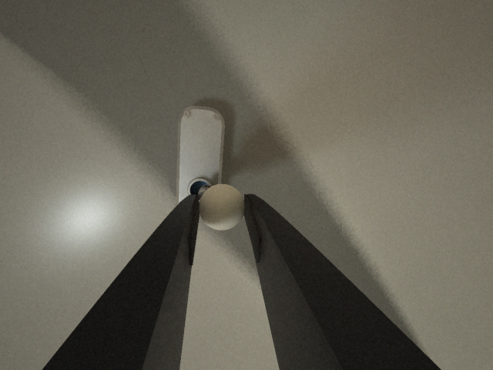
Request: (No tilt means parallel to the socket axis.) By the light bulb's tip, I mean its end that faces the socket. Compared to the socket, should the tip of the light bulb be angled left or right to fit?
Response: Right.
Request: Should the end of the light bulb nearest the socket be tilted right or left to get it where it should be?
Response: right
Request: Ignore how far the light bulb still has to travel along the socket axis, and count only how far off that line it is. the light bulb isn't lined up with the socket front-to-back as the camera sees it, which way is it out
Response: forward, toward the camera
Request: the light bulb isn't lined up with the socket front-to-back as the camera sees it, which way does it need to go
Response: back, away from the camera
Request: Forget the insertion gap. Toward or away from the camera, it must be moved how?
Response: Away from the camera
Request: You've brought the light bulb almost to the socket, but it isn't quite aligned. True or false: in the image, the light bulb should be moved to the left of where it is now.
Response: True
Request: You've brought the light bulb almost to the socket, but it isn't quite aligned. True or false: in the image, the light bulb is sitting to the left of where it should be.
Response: False
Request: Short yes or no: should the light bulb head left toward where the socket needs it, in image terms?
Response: Yes
